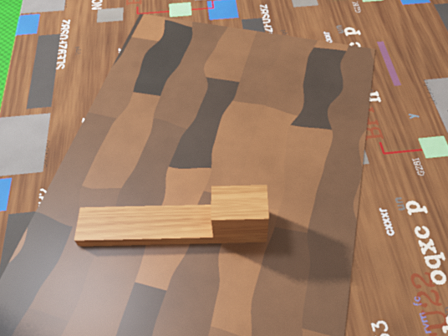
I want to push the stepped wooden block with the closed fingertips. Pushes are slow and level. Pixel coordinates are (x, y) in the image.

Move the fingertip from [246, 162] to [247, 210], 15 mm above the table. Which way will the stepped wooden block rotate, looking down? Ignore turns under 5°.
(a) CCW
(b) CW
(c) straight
b

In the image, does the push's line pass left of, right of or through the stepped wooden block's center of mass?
Right of it

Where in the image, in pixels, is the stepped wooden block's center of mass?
[200, 219]

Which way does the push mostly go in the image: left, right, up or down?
down
